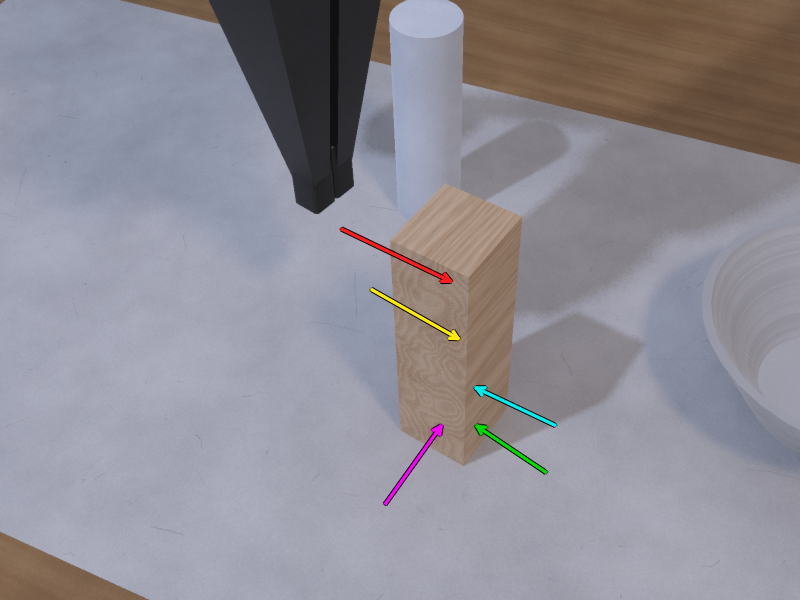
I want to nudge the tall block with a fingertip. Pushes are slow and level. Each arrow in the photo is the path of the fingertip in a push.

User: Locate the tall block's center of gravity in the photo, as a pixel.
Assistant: [455, 334]

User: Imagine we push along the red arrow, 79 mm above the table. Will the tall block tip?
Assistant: Yes.
